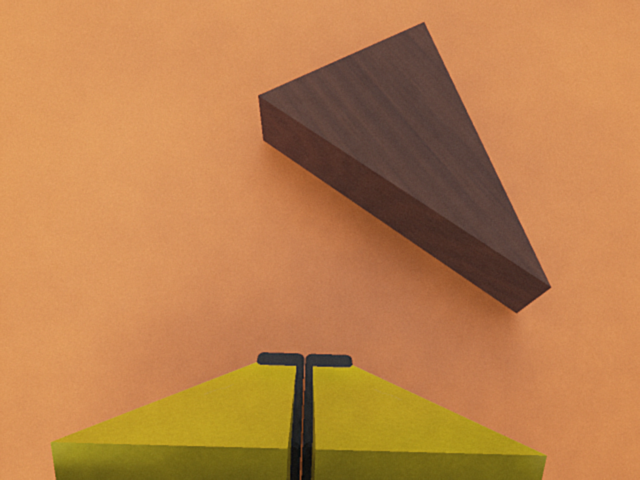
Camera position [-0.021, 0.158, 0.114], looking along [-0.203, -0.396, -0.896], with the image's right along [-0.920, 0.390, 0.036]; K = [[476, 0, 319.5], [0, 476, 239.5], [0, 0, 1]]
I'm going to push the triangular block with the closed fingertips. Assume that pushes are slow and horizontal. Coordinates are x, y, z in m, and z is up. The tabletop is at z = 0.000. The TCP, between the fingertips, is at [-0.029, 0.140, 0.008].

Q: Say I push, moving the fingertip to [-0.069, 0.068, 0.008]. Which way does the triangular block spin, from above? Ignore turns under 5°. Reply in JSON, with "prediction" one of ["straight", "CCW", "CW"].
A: {"prediction": "CW"}

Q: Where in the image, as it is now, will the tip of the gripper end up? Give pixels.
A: [339, 89]

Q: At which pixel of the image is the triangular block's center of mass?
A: [397, 144]
